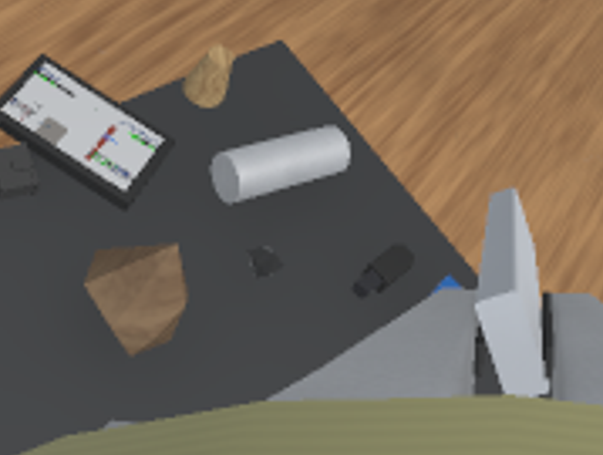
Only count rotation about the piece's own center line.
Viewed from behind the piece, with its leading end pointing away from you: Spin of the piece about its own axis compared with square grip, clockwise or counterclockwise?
Counterclockwise
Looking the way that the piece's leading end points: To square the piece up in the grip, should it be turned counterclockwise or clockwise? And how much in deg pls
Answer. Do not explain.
Clockwise, 20°
